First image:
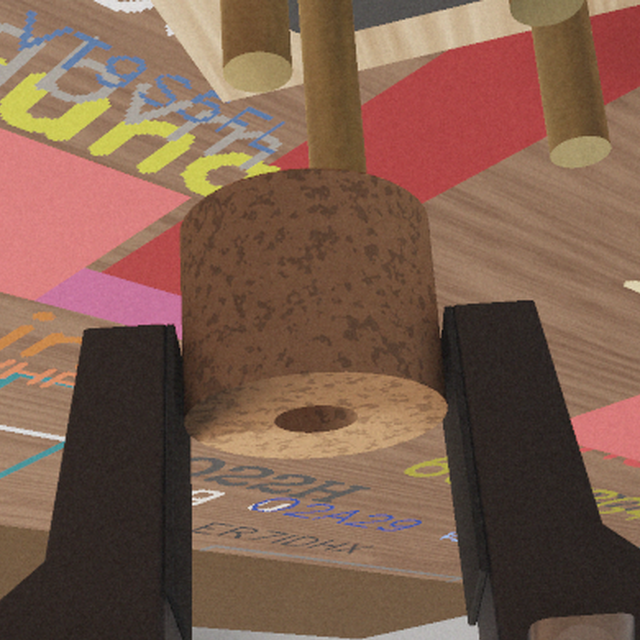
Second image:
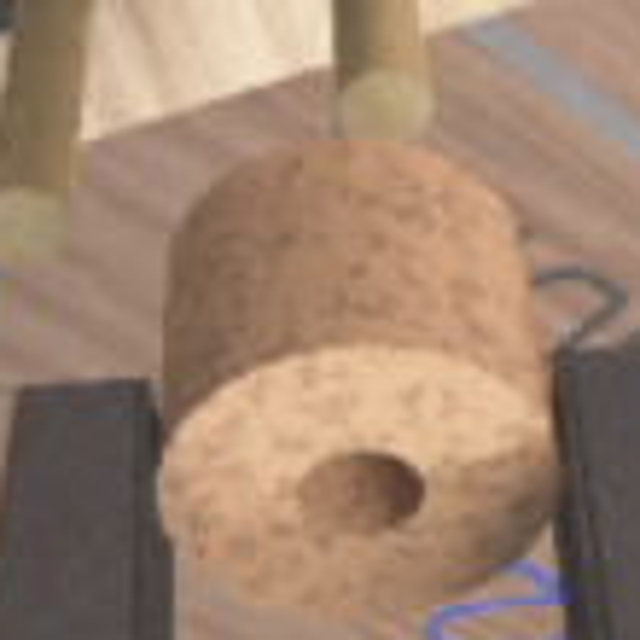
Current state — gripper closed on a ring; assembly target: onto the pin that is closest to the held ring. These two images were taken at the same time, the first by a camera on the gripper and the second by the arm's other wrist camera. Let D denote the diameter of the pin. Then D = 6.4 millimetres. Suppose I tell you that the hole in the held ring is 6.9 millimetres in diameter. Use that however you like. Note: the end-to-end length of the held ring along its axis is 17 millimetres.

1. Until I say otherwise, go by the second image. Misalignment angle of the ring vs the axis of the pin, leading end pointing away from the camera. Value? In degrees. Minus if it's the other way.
0
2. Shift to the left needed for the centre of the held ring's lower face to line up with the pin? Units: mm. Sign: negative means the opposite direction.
-3.3
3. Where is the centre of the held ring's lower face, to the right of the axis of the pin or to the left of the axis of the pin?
left
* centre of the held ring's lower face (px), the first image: (304, 230)
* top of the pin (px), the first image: (257, 72)
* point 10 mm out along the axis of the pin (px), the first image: (263, 168)
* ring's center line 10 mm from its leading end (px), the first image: (311, 336)
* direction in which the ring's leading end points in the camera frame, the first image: [-0.06, -0.94, 0.34]
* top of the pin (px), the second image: (384, 110)
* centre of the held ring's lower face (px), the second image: (345, 277)
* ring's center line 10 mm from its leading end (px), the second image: (353, 395)
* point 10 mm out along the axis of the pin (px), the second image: (393, 204)
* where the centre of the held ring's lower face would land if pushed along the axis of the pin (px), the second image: (335, 115)
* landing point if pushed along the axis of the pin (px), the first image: (293, 69)
